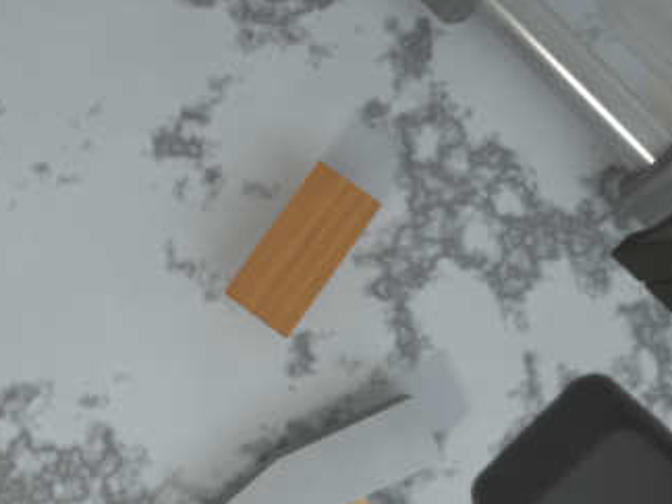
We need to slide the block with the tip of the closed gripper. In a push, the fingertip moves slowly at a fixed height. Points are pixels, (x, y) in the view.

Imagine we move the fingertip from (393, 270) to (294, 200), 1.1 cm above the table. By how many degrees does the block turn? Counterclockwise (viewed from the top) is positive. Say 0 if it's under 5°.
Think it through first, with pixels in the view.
In the view, it goes mostly left.
The center of mass is at (301, 251).
The push's line passes above the center of mass.
Pushing left, above the center of mass, turns it counterclockwise.
Answer: 54
